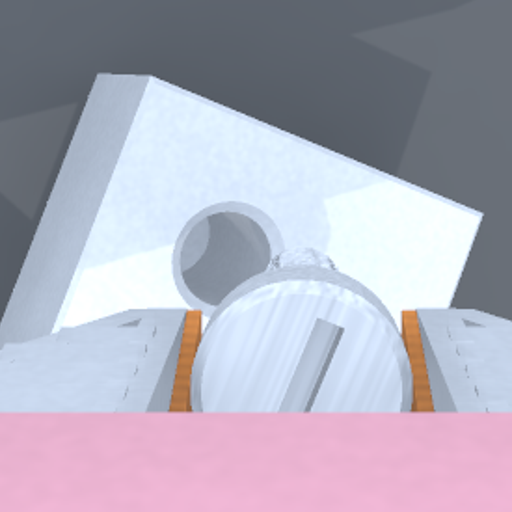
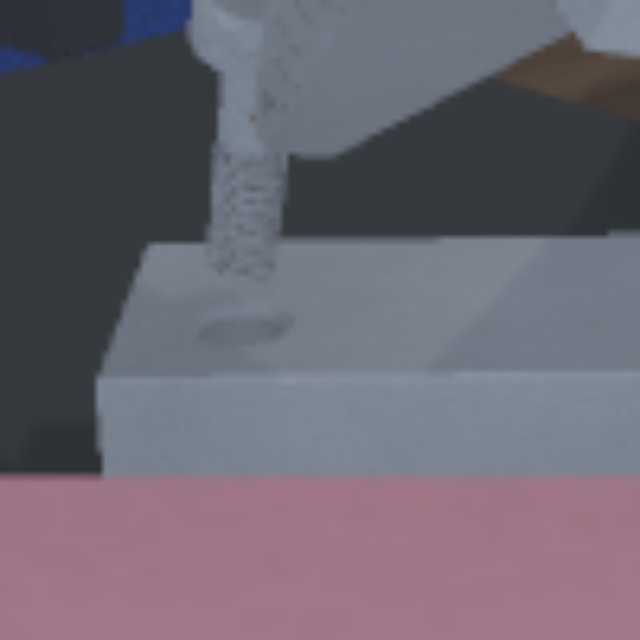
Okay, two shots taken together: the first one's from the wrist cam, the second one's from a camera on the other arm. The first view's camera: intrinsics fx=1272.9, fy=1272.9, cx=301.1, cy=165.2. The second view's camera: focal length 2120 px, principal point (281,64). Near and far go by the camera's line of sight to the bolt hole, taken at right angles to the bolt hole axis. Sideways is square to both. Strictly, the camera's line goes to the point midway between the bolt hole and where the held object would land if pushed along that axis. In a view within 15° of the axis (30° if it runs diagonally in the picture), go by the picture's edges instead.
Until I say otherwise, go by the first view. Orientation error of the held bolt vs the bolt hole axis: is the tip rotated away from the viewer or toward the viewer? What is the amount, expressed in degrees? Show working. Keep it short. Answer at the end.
Tip at (301,285)
30 mm back along its center line: (301,363)
If it were straight, that would be at (448,351)
The difference has a component of 115.9 px toward the viewer
At about 11.96 px/mm, that's 115.9 / 11.96 = 9.7 mm
Its rear end leans asin(9.7 / 30) = 19° that way, so its tip points away from the viewer
So: Away, 19°

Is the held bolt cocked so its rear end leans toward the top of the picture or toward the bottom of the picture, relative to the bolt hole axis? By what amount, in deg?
Down, 10°

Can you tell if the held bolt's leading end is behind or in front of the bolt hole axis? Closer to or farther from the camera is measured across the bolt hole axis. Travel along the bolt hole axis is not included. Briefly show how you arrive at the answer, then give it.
The first view: tip at (301,285), bolt hole at (229,260)
The second view: tip at (241,261), bolt hole at (241,323)
Let g be the gap along the axis, d the offset away from the first view's camera, and s the offset downward in the first view
s ≈ -0.7 mm
In the first view it looks 7.3 mm out along the axis: 0.35 g + 0.94 d + 0.01 s = 7.3
In the second view it looks 6.9 mm out along the axis: 0.92 g + 0.39 d - 0.07 s = 6.9
Solving: g = 4.9 mm, d = 5.9 mm
So: Behind
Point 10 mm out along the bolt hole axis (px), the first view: (264,276)
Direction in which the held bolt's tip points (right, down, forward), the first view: [0.00, -0.10, 1.00]
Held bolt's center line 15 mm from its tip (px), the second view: (251,158)
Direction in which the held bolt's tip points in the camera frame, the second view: [-0.08, 0.80, 0.59]
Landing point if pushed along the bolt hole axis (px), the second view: (243,302)
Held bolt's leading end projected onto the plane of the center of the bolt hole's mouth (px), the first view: (283,277)
